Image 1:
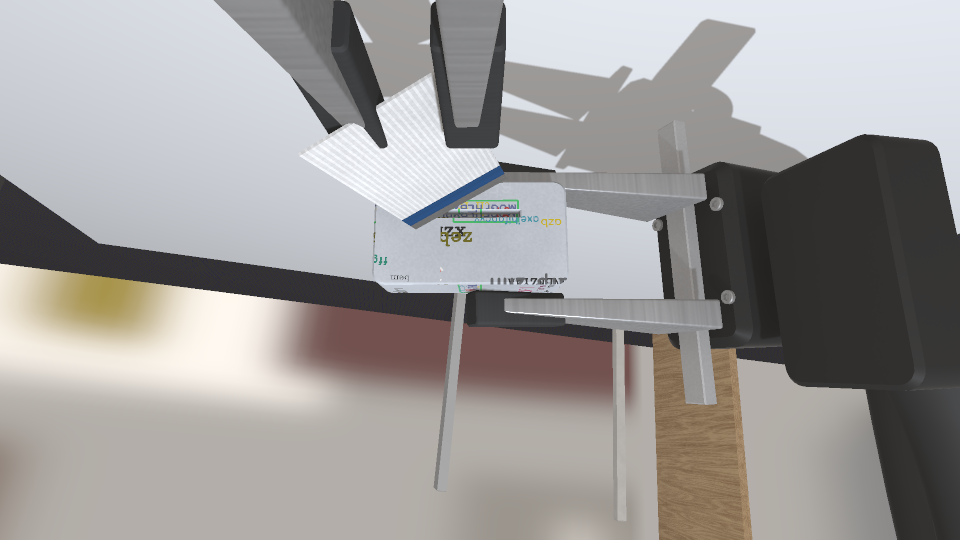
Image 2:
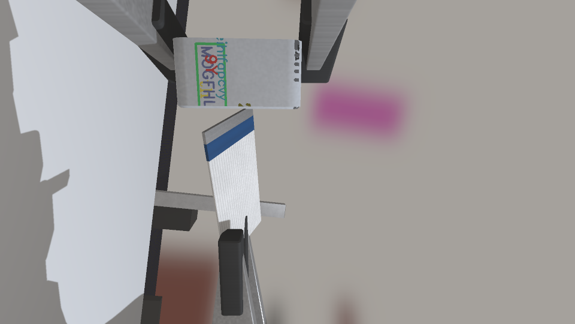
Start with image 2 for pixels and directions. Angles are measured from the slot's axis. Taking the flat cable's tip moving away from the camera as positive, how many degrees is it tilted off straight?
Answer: -13°

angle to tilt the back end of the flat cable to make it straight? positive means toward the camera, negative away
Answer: +13°

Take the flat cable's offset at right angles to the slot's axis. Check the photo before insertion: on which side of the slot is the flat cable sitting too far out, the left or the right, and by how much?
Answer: The left, 1.2 mm

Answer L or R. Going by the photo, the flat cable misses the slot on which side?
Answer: L

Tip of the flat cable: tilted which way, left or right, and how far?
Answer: 4° to the left

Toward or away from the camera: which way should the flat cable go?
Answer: Toward the camera
